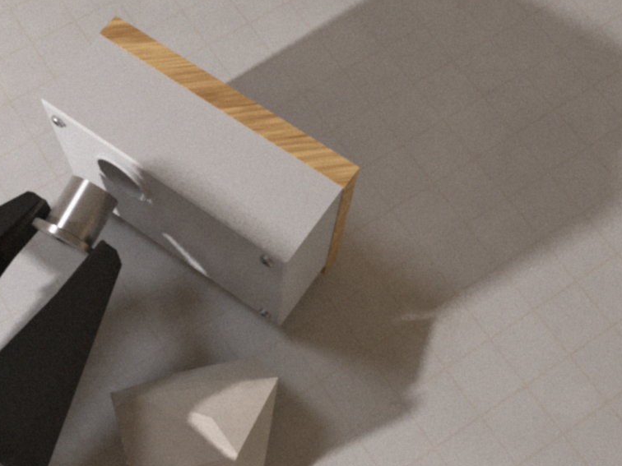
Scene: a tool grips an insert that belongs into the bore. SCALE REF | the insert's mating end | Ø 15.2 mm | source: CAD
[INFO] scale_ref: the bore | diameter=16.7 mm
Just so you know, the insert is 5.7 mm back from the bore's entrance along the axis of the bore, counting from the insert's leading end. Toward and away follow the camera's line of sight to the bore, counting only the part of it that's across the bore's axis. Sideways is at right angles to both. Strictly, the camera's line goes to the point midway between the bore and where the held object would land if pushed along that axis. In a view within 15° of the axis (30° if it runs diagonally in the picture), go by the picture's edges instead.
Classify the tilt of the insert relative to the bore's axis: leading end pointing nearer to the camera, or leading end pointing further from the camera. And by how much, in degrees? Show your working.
Leading end at (95, 189)
10 mm back along its center line: (77, 219)
If it were straight, that would be at (72, 215)
The difference has a component of 0.5 px further from the camera
At about 0.68 px/mm, that's 0.5 / 0.68 = 0.7 mm
Its back end leans asin(0.7 / 10) = 4° that way, so its leading end points nearer to the camera
=> nearer, 4°

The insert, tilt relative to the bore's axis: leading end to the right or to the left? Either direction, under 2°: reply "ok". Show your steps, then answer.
Leading end at (95, 189)
10 mm back along its center line: (77, 219)
If it were straight, that would be at (72, 215)
The difference has a component of 6.1 px to the right
At about 3.56 px/mm, that's 6.1 / 3.56 = 1.7 mm
Its back end leans asin(1.7 / 10) = 10° that way, so its leading end points to the left
=> left

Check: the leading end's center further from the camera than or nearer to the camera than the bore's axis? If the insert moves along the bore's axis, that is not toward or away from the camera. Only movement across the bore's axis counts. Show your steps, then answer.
Leading end at (95, 189), bore at (120, 179)
Gap along the axis ≈ 5.7 mm
Pushed straight in, it lands at (107, 174)
Its miss has a component of 4.7 px further from the camera
Scale that way ≈ 0.89 px/mm
Offset = 4.7 / 0.89 = 5.3 mm
=> further
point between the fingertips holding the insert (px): (77, 225)
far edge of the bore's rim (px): (115, 184)
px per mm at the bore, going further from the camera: 0.9
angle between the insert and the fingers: 11°
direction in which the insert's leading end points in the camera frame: [0.47, -0.86, 0.19]
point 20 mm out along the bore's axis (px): (75, 232)
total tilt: 11°
